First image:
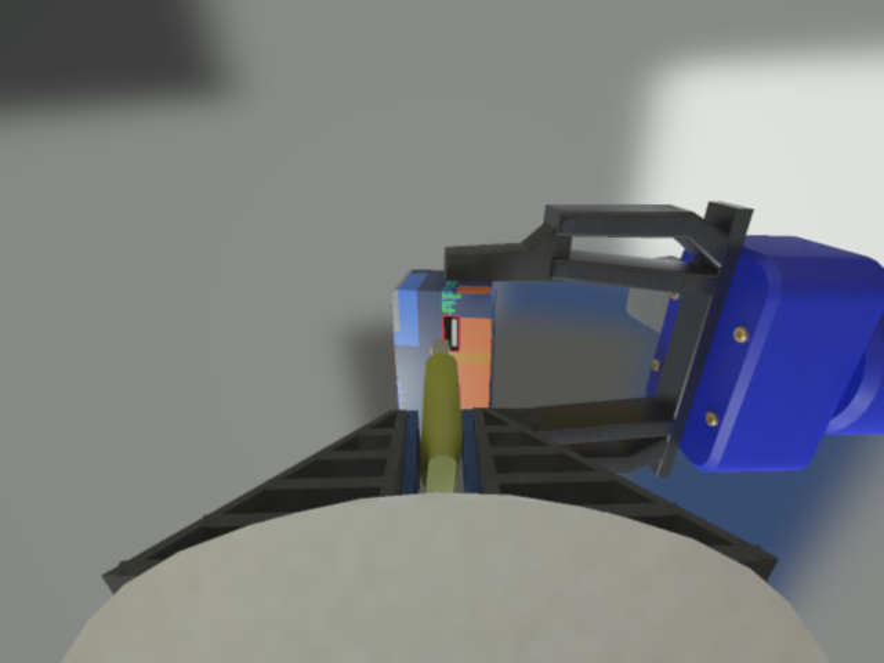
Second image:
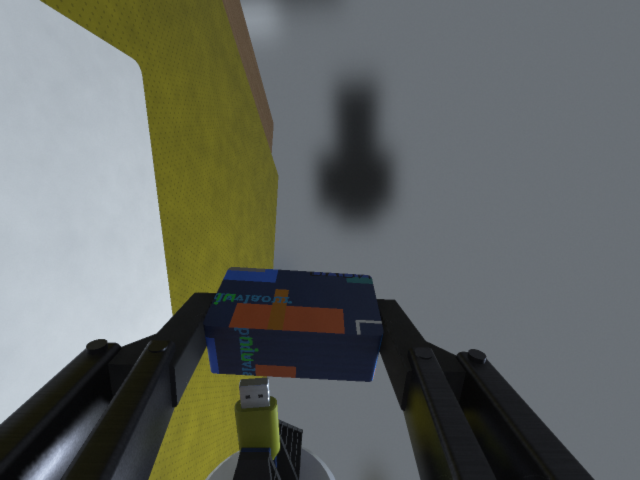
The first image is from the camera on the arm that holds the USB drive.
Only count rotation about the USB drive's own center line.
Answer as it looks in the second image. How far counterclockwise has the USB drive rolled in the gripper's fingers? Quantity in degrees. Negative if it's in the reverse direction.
6

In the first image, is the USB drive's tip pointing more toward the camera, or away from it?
away
